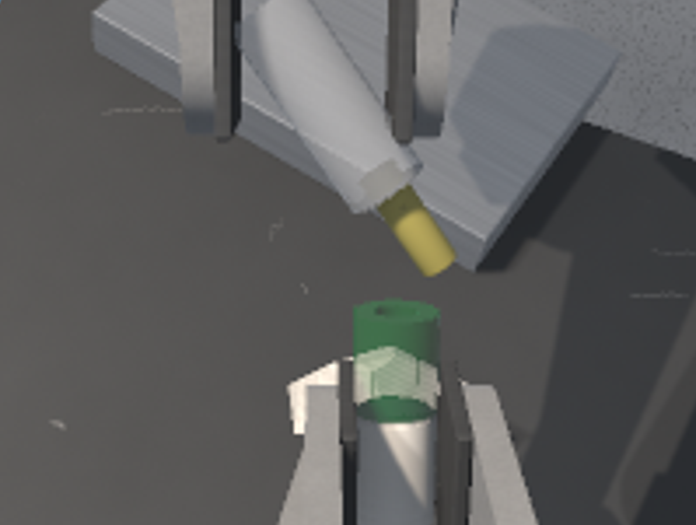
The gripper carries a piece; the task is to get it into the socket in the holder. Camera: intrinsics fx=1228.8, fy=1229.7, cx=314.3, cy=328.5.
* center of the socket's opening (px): [396, 311]
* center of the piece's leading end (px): [440, 265]
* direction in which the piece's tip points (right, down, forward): [0.57, 0.79, 0.23]
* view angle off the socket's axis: 74.4 degrees
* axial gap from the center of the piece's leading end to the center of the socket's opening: 5 mm
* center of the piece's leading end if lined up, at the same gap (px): [397, 274]
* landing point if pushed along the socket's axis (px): [439, 301]
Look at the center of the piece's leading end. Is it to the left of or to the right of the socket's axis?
right
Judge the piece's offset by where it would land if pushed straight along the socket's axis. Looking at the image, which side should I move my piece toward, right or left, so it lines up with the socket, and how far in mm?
Left, 6 mm
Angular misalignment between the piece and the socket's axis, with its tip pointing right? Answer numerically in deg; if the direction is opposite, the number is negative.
34.8
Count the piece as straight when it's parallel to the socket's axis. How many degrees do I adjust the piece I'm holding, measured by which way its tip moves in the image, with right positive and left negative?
-34.8°
